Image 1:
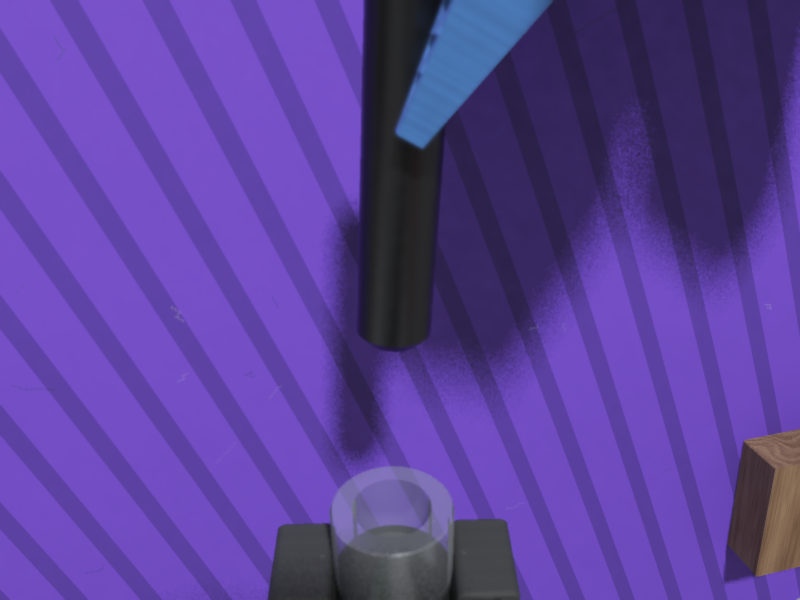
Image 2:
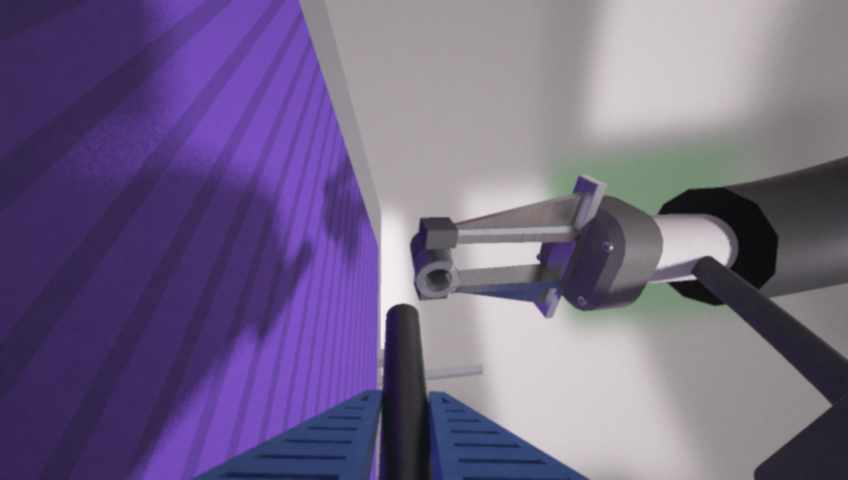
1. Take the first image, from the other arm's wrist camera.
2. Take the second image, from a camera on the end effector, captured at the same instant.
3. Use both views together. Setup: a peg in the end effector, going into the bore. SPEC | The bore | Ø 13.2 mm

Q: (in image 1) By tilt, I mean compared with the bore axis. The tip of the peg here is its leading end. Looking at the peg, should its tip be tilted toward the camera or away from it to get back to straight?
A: away

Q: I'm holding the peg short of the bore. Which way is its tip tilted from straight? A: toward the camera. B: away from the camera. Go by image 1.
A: A

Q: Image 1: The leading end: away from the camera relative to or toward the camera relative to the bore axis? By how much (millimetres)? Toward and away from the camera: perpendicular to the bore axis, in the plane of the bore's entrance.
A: Away, 18 mm

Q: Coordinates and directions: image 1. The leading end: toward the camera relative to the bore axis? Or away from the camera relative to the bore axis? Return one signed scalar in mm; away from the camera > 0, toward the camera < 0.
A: 18

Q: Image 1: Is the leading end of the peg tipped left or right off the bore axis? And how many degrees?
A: Left, 3 degrees

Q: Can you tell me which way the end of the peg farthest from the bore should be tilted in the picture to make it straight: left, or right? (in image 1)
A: Left

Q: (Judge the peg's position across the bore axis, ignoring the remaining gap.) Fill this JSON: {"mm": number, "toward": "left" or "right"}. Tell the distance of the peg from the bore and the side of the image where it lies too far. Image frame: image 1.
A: {"mm": 1, "toward": "right"}

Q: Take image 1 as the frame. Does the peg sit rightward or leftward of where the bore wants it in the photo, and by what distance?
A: Rightward, 1 mm
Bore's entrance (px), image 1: [391, 506]
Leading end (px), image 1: [393, 339]
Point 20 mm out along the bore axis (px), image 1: [389, 409]
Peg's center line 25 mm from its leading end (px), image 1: [399, 200]
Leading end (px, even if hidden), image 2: [402, 313]
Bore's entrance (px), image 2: [438, 280]
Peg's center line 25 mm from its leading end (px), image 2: [403, 366]
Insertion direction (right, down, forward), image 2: [-0.13, -0.50, 0.86]
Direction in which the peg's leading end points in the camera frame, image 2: [-0.08, -0.44, 0.89]
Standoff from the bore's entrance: 22 mm
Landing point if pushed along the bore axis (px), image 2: [399, 279]
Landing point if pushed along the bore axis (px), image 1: [395, 437]

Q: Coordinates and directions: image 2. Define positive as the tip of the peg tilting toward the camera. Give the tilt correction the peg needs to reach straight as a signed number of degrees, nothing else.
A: 4

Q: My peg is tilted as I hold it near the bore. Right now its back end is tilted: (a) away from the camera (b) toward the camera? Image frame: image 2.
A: b

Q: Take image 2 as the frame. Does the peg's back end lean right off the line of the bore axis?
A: No

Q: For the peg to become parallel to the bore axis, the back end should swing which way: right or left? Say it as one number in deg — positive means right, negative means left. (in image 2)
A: 2
